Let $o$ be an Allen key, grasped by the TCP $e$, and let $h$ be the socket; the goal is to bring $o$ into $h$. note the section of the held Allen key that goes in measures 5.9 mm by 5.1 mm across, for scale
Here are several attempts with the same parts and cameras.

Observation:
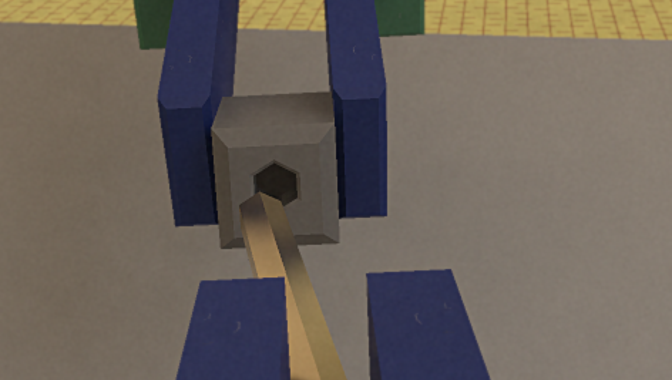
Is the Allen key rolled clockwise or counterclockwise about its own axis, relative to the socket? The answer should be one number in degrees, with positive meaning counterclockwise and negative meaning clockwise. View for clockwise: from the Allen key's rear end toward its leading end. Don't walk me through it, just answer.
0
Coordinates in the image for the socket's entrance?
(275, 188)

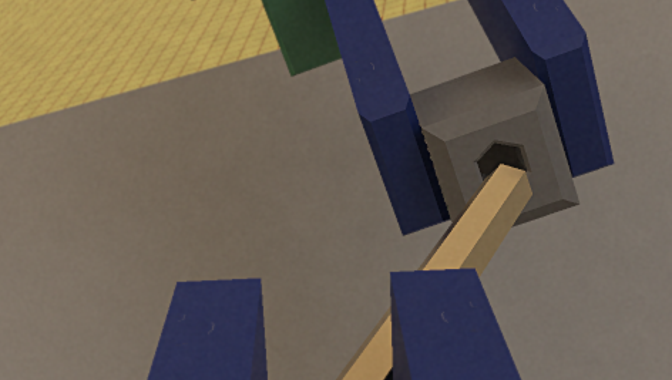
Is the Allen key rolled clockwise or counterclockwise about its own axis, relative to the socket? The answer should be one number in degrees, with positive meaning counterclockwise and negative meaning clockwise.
0
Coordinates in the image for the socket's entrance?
(502, 167)

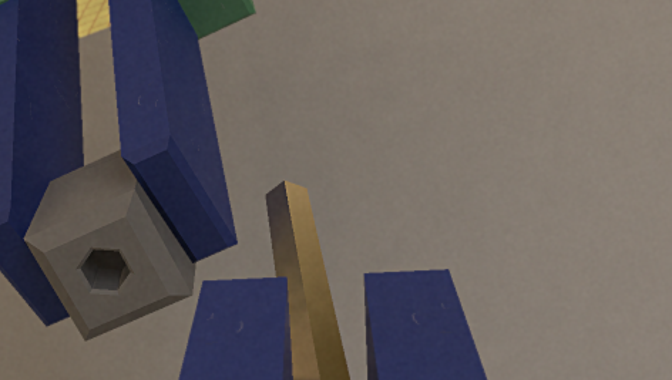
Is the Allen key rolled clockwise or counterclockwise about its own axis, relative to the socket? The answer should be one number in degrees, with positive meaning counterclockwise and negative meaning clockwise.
-16
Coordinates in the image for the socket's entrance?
(105, 271)

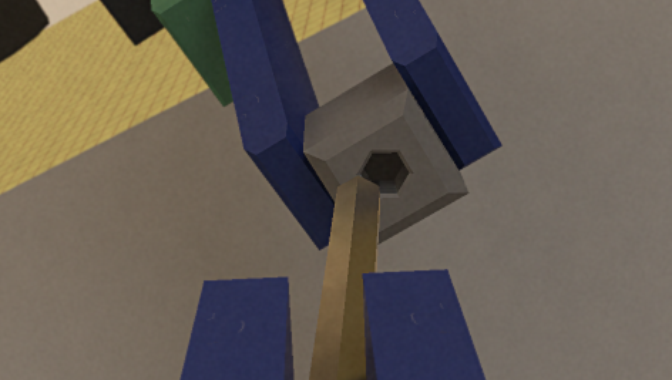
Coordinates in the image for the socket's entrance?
(385, 174)

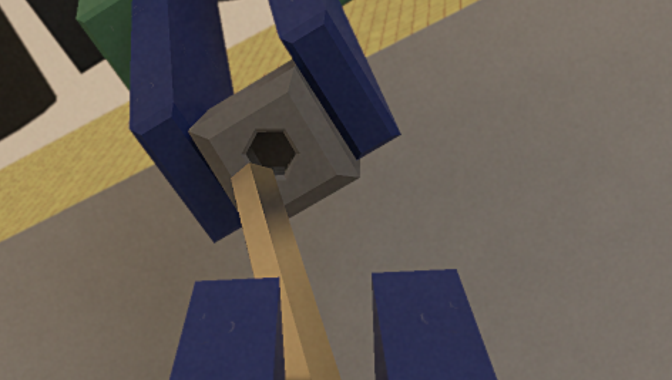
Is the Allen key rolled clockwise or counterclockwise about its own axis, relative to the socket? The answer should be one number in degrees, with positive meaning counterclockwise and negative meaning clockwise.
-21
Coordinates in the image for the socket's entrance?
(270, 154)

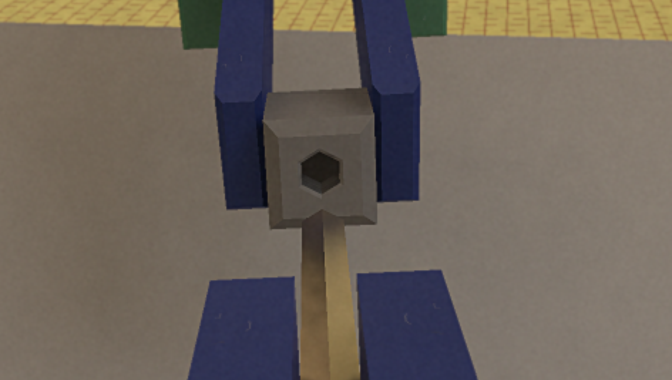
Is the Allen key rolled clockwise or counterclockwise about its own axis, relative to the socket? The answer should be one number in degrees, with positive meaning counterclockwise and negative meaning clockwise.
0
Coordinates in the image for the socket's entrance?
(320, 173)

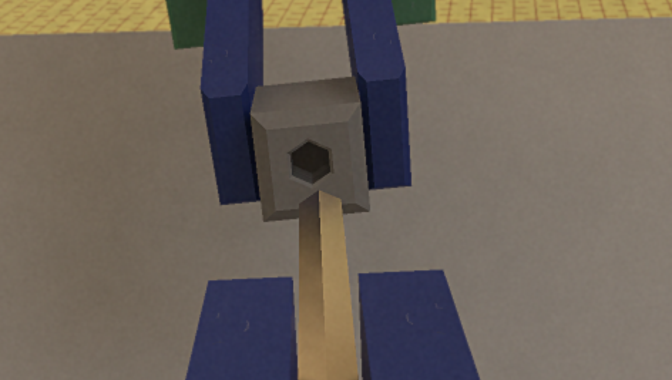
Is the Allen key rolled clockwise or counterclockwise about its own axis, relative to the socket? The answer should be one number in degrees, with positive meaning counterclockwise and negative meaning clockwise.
+1
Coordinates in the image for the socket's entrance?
(310, 163)

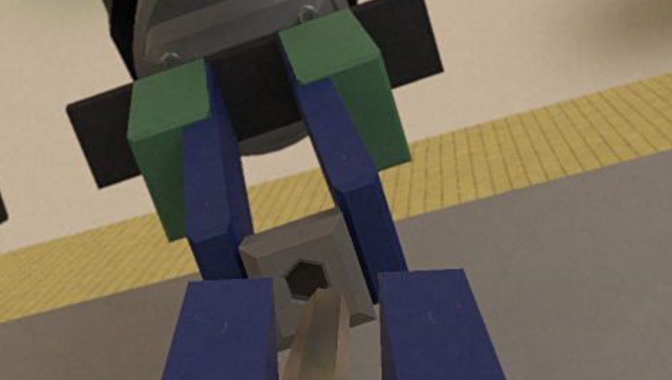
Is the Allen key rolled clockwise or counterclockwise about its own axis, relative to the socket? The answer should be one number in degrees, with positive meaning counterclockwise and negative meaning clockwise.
+2
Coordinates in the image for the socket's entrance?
(306, 282)
